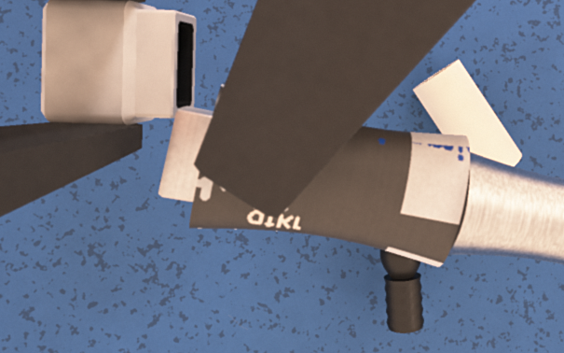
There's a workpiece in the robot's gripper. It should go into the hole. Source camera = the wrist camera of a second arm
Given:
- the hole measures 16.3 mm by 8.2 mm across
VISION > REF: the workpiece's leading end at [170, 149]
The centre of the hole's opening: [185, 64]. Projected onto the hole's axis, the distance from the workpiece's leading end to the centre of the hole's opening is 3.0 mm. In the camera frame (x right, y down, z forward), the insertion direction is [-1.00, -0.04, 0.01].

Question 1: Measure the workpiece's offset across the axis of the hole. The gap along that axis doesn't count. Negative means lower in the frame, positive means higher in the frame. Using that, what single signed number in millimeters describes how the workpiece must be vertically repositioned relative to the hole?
+15 mm
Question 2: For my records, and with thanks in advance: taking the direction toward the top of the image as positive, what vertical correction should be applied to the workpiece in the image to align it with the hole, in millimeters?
+15 mm
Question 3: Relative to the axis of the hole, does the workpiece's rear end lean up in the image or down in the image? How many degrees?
10° down
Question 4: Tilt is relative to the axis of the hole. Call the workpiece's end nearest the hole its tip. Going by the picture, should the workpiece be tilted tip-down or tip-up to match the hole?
tip-down
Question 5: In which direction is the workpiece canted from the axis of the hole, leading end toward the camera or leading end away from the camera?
toward
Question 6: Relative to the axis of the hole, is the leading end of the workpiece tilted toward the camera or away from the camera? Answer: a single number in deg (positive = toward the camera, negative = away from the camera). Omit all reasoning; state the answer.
13
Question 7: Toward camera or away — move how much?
13 mm away from the camera.
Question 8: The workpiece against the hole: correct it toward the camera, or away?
away
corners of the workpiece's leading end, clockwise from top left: [176, 110], [182, 107], [165, 185], [157, 194]
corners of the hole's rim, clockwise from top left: [178, 20], [193, 24], [191, 106], [175, 108]
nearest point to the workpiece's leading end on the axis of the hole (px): [201, 65]
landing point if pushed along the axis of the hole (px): [152, 148]
